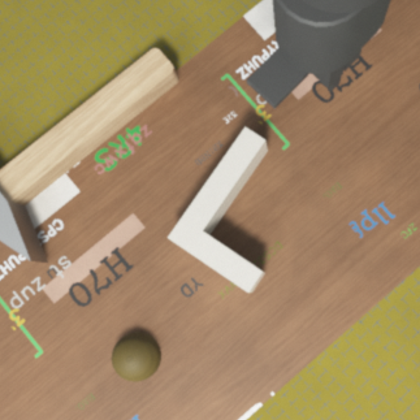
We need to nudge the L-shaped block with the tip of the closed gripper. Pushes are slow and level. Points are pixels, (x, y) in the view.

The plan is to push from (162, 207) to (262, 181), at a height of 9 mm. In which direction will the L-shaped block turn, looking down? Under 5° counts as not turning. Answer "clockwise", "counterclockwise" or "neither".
clockwise

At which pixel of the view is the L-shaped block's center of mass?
(222, 216)

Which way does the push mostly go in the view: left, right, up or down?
right
